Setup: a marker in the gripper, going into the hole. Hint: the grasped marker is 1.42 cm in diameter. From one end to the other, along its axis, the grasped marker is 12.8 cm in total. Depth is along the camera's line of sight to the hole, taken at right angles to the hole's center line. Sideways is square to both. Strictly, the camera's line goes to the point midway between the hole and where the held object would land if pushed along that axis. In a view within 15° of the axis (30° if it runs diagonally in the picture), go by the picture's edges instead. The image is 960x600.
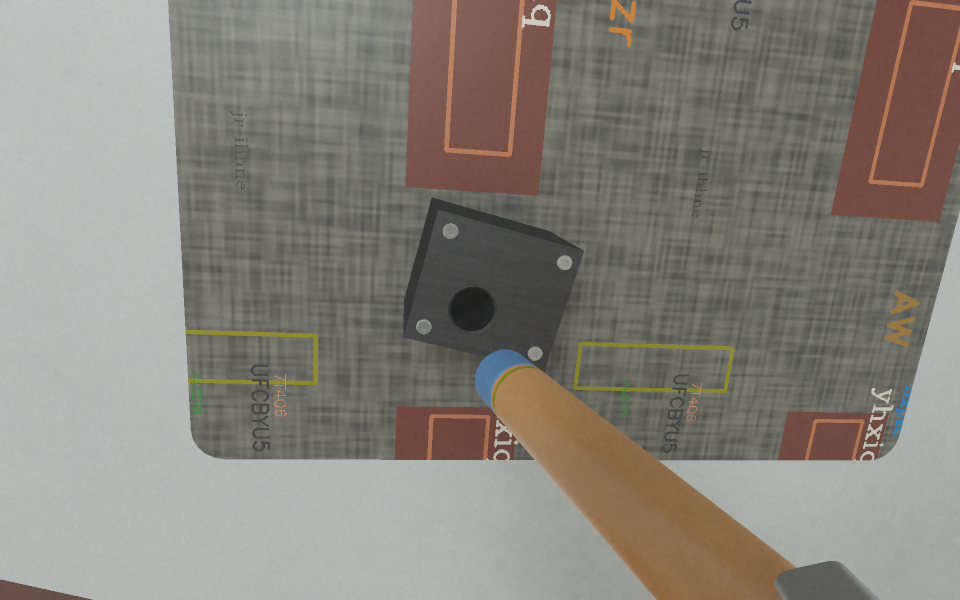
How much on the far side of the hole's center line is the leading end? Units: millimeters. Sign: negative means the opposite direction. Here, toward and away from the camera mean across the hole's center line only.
1.9
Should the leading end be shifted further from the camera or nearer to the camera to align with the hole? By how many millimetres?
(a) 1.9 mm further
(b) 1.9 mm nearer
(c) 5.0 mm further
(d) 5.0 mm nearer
b
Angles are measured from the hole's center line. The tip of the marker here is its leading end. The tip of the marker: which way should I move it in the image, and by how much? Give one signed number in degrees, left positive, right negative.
-11°
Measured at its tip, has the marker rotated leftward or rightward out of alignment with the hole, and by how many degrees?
Leftward, 11°
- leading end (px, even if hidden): (501, 376)
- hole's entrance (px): (472, 310)
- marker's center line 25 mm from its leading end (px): (543, 415)
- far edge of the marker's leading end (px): (509, 397)
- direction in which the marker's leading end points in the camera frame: [-0.31, -0.20, 0.93]
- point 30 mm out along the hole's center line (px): (484, 338)
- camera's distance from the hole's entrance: 19.3 cm
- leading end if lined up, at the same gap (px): (497, 370)
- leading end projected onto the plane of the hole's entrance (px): (475, 315)
